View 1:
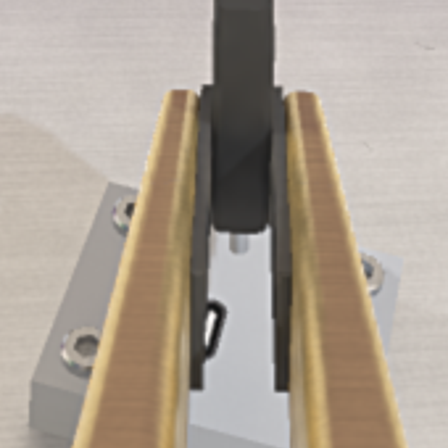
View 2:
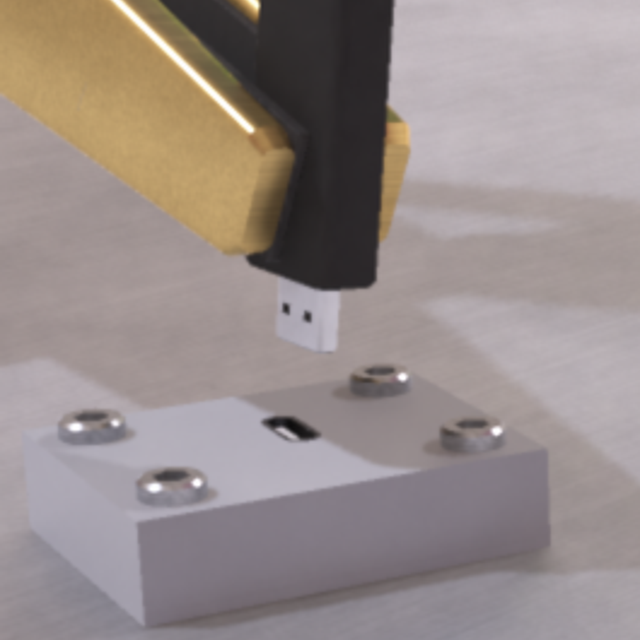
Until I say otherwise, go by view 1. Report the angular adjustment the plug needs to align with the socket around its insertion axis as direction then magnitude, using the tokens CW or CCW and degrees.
CW 12.0
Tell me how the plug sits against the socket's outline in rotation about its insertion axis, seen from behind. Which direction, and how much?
Counterclockwise, 12.0 degrees
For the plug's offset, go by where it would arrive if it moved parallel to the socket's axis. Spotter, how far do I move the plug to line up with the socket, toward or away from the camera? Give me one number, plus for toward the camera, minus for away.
+7.8 mm
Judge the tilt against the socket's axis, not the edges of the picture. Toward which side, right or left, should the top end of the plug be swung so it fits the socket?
right
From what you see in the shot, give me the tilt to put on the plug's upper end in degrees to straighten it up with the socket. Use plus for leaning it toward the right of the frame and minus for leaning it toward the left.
6.6°
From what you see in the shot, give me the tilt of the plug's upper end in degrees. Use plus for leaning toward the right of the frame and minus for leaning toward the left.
-6.6°
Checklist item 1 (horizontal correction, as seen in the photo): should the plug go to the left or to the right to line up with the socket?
Left
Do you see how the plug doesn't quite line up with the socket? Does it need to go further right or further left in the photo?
It needs to go further left.
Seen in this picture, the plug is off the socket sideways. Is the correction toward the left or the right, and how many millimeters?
Toward the left, 1.6 mm
